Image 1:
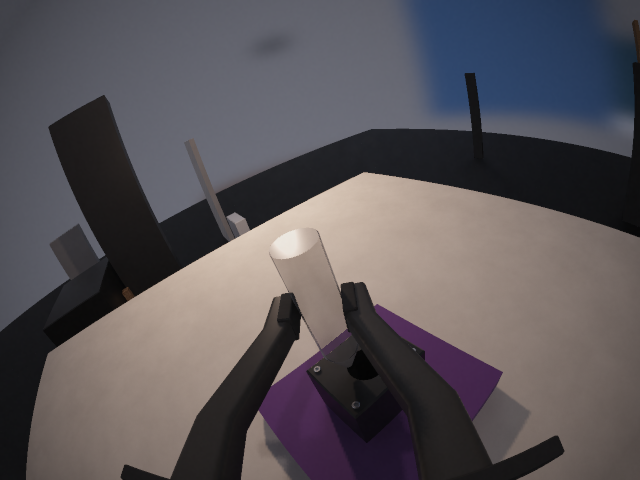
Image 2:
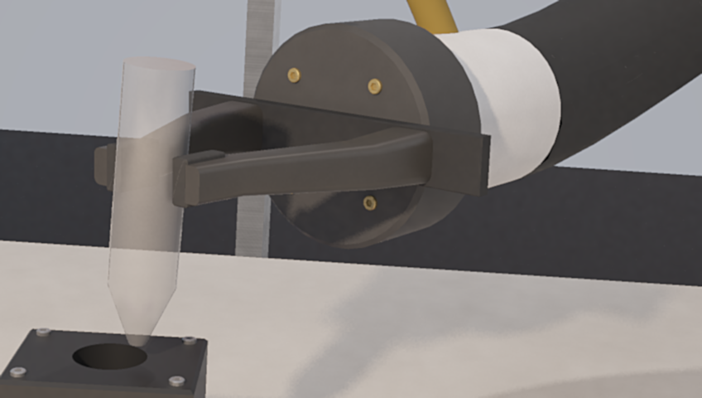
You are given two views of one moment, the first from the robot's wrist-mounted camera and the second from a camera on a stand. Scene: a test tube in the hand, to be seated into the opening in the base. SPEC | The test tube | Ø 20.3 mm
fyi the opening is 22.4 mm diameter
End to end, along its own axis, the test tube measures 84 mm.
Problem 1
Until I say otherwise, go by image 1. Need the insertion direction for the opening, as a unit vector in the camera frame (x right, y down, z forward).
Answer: [0.25, 0.84, 0.48]
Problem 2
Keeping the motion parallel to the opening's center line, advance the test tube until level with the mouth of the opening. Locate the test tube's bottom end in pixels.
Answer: [349, 369]
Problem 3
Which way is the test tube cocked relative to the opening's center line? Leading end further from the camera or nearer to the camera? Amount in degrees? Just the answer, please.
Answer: 0.2 deg further
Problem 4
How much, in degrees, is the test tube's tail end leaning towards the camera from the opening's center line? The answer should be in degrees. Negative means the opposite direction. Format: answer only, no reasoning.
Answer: 0.2
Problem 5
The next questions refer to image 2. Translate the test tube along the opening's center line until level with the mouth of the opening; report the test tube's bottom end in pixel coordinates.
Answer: [136, 362]
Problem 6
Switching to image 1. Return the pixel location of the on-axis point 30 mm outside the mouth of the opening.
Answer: [357, 333]
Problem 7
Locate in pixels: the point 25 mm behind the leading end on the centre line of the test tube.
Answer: [336, 338]
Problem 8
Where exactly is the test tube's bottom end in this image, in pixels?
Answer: [348, 363]
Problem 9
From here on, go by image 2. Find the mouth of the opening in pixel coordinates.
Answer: [109, 356]
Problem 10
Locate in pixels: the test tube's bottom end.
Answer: [137, 343]
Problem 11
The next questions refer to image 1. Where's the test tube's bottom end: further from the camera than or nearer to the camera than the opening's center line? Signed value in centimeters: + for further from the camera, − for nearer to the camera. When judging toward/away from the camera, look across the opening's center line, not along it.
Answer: 0.0
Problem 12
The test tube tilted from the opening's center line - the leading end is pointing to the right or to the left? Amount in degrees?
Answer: 3.2 deg right
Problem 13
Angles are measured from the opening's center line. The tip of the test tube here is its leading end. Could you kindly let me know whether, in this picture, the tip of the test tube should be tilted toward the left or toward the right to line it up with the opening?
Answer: The tip should be tilted toward the left.
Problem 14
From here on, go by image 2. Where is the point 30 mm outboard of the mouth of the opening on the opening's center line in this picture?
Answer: [112, 260]
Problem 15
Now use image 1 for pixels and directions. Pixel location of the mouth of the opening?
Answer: [365, 363]
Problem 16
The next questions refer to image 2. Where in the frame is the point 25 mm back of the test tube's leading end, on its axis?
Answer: [143, 263]
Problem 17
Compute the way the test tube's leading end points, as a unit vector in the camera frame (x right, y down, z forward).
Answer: [-0.12, 0.96, 0.26]
